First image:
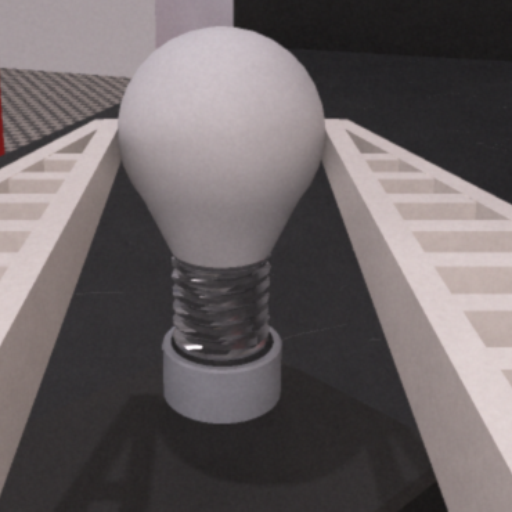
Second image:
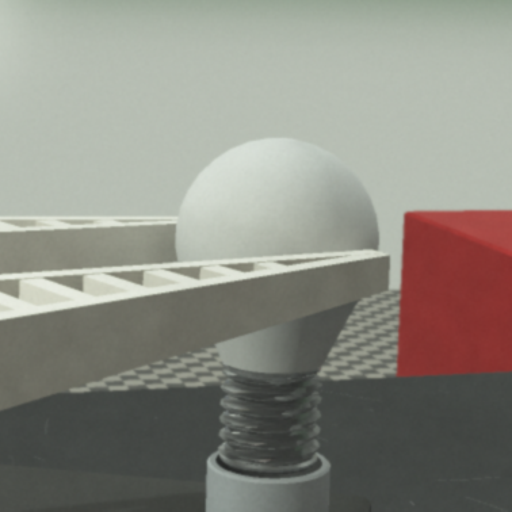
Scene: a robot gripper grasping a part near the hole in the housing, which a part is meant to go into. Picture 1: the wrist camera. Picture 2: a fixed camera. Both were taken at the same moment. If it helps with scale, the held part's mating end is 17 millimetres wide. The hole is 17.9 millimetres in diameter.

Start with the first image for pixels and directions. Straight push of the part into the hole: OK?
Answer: Yes. It's lined up and straight, so slide it straight in.
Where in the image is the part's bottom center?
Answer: [221, 338]
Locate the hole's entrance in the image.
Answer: [222, 339]
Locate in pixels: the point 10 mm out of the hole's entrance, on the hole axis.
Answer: [222, 286]
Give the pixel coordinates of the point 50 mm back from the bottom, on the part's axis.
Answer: [221, 52]
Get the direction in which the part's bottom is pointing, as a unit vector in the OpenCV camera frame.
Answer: [0.00, 0.97, 0.26]
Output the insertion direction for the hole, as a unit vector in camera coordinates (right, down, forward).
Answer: [0.00, 0.96, 0.26]
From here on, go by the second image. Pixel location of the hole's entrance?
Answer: [268, 461]
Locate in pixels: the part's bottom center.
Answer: [268, 459]
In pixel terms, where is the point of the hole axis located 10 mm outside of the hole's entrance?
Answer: [270, 402]
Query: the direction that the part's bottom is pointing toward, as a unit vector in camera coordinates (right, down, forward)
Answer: [-0.04, 0.99, 0.13]
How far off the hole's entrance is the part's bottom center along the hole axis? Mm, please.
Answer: 0 mm
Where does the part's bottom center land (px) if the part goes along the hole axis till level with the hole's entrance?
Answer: [268, 460]
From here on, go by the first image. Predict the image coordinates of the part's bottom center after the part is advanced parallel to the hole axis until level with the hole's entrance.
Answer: [221, 339]
